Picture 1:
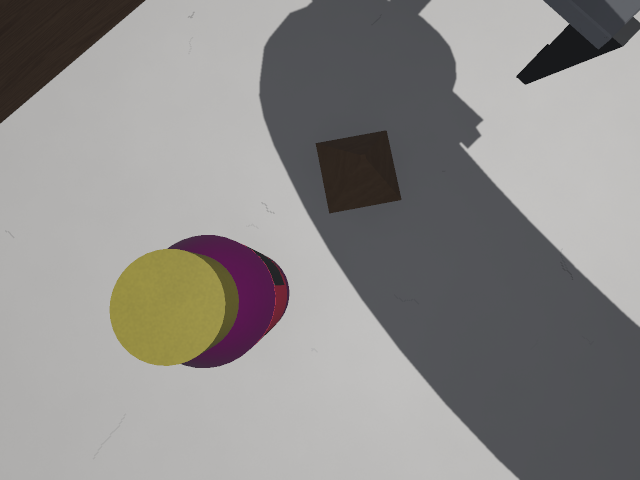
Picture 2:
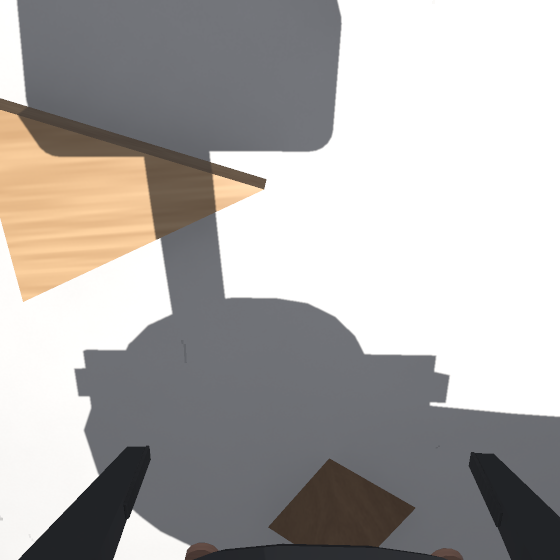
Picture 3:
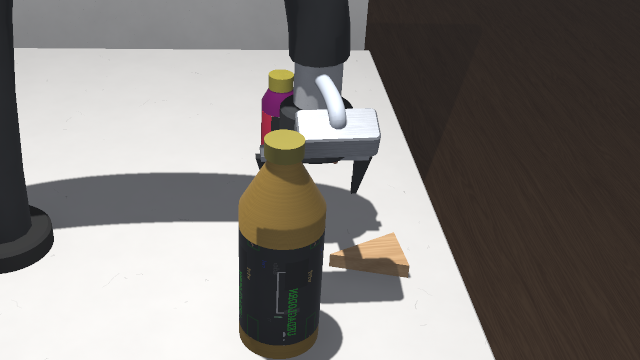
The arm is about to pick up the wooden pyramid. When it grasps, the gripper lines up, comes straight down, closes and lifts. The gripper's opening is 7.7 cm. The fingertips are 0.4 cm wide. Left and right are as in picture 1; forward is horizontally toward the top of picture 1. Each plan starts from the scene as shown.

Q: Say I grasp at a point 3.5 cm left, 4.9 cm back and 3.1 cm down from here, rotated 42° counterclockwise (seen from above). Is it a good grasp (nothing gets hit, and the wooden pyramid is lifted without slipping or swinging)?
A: No.

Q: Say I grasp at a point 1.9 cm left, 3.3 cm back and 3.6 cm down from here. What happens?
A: The fingers miss it, and close on air.

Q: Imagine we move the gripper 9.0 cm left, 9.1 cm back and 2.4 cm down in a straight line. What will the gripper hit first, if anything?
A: The bottle
